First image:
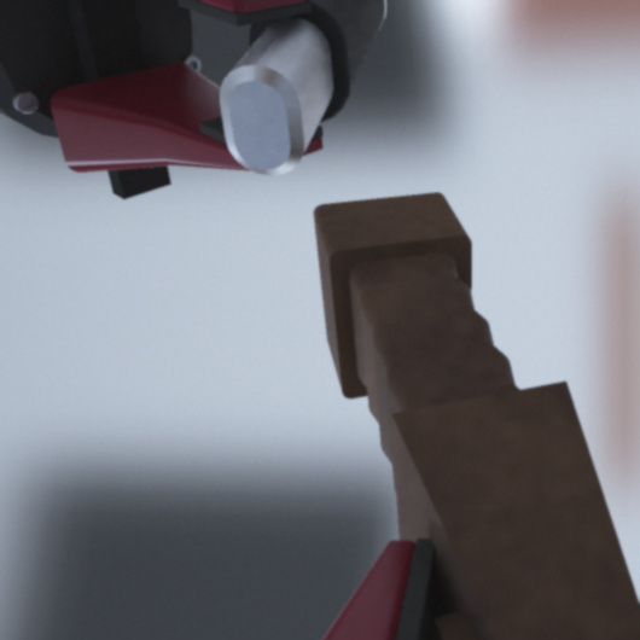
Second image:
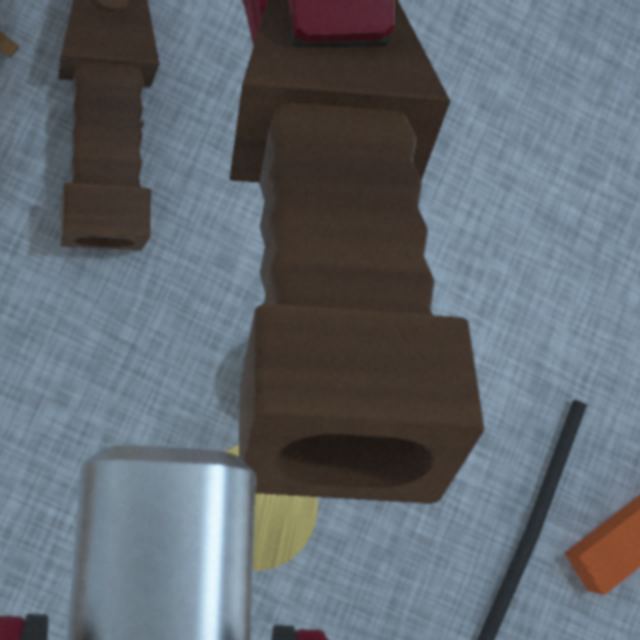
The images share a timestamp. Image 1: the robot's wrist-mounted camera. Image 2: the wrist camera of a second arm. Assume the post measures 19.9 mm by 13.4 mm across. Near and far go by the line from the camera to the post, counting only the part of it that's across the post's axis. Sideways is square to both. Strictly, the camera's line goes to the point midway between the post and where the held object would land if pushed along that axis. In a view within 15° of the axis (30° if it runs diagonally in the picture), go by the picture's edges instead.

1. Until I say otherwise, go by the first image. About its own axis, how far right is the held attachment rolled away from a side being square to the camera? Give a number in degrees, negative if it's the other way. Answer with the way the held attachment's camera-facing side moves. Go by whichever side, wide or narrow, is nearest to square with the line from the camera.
16

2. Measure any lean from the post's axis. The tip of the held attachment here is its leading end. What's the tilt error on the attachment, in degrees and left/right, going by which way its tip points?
17° left

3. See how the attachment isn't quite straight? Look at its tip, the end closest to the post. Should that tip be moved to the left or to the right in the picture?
Right

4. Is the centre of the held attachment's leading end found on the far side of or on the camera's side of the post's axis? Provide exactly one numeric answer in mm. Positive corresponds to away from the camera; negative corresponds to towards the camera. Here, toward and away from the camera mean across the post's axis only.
15

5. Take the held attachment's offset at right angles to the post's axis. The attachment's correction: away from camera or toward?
Toward the camera.

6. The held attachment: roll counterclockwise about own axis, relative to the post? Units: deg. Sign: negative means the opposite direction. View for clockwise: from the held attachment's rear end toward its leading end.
0

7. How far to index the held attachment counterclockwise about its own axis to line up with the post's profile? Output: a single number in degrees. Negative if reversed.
0

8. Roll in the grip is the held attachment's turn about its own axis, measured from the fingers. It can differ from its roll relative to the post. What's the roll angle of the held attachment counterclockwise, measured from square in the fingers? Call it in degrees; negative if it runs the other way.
0
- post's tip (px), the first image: [260, 126]
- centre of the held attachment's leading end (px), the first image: [384, 270]
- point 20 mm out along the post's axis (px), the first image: [229, 174]
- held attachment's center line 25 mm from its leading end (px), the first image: [416, 345]
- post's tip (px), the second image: [169, 454]
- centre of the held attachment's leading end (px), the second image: [354, 462]
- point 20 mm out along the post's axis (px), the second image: [178, 289]
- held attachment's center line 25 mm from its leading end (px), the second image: [345, 314]
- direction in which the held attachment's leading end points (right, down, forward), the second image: [-0.02, 0.83, -0.56]
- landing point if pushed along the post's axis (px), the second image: [354, 490]
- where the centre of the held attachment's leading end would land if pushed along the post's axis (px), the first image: [387, 260]

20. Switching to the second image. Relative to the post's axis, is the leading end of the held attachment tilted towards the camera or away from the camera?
towards

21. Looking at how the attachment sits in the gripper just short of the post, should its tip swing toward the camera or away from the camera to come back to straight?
Its tip should swing 18° away from the camera.
